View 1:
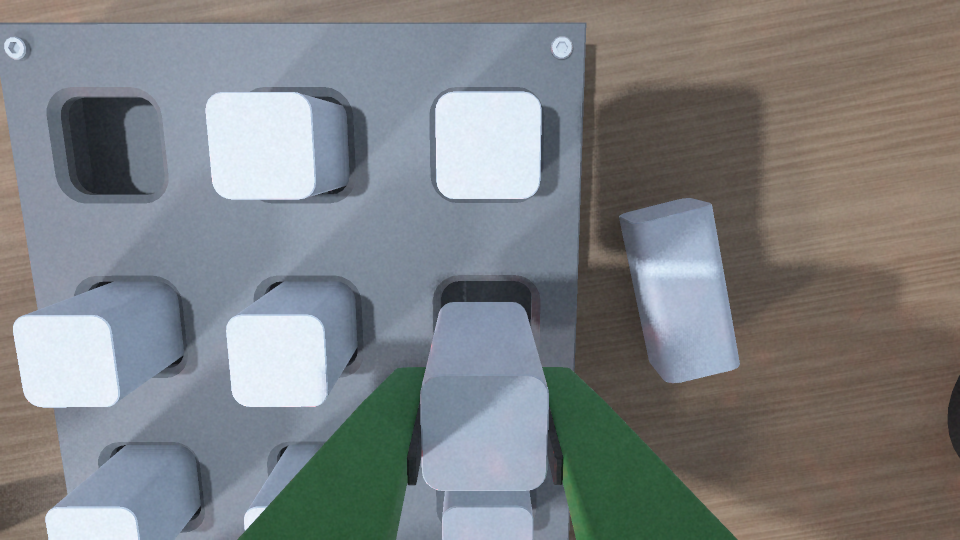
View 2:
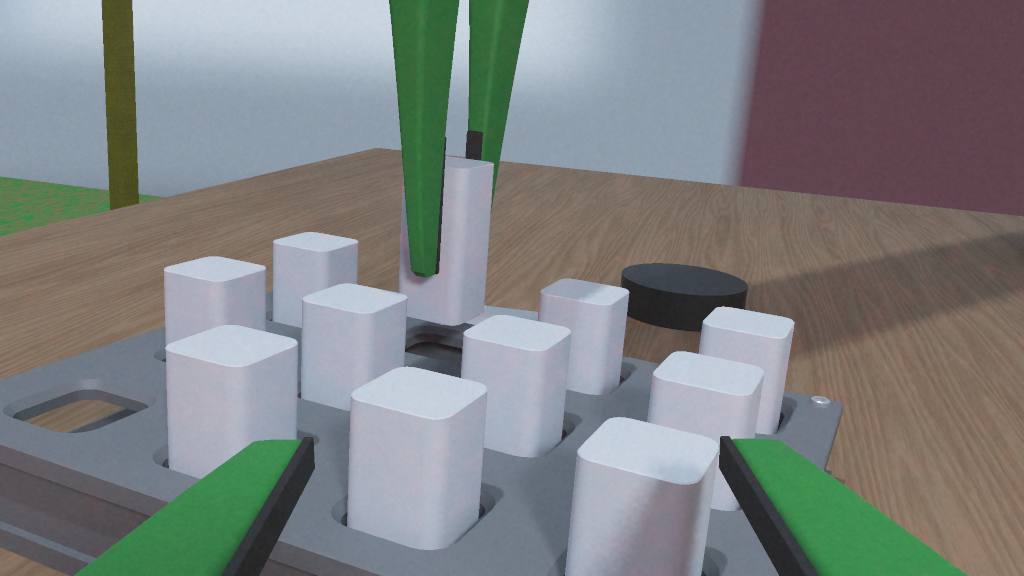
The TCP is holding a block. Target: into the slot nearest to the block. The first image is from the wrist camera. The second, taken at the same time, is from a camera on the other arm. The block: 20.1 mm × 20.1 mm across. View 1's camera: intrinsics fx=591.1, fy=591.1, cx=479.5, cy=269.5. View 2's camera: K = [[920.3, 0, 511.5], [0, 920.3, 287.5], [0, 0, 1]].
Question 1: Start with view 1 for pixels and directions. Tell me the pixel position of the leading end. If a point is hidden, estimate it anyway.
x=482, y=344
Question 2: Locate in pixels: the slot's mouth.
x=486, y=327
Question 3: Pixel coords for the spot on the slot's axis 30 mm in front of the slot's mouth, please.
x=488, y=373
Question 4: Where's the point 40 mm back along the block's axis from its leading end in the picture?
x=484, y=425
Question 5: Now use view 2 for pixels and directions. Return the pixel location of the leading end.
x=441, y=312
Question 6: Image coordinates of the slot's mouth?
x=438, y=342
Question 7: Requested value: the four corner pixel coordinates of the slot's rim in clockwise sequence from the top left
x=384, y=344, x=423, y=325, x=489, y=339, x=453, y=360
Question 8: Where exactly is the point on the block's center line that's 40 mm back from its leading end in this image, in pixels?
x=448, y=173
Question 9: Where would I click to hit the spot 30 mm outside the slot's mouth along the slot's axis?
x=443, y=241
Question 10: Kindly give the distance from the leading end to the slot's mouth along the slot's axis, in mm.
9 mm
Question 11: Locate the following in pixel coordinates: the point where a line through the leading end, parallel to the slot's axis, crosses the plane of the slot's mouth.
x=439, y=343
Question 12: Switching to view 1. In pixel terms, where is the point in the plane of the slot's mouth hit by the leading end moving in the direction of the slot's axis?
x=482, y=331
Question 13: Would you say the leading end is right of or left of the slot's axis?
left
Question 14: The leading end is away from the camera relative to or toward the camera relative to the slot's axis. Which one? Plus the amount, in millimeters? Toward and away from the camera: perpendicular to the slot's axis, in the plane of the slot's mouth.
away, 1 mm
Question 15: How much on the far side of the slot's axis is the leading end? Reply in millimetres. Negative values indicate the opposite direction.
1
